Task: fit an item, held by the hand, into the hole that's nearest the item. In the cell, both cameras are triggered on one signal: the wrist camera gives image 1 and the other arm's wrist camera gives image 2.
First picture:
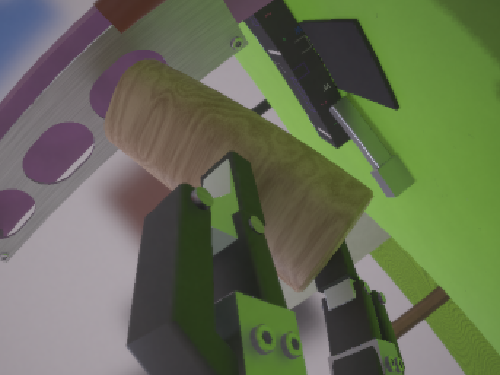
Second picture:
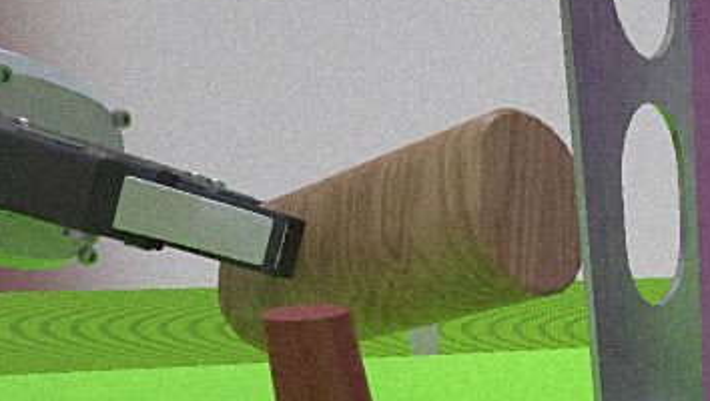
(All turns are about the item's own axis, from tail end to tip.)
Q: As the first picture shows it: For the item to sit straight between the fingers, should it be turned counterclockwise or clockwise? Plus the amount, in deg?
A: 16° clockwise
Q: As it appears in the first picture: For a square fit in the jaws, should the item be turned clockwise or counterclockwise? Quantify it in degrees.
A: 16° clockwise
